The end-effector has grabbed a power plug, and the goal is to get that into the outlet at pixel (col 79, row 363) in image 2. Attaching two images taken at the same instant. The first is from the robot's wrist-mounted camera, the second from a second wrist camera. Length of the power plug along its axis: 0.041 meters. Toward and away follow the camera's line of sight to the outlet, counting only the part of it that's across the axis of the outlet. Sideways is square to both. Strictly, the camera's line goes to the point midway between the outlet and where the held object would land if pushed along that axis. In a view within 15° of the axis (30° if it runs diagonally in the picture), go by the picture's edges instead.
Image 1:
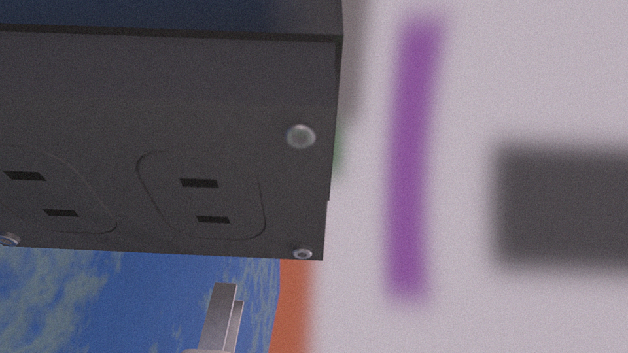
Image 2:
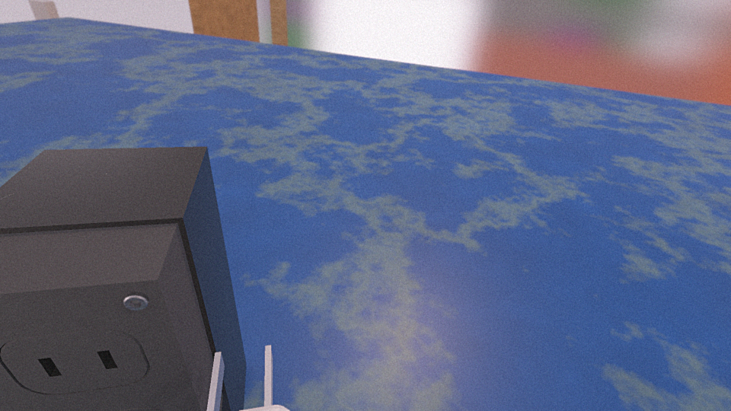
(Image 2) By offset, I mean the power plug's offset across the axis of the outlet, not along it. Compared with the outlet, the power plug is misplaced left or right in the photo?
Right
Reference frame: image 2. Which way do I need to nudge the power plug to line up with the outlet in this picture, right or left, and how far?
Left, 38.0 mm
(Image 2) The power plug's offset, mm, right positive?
38.0 mm
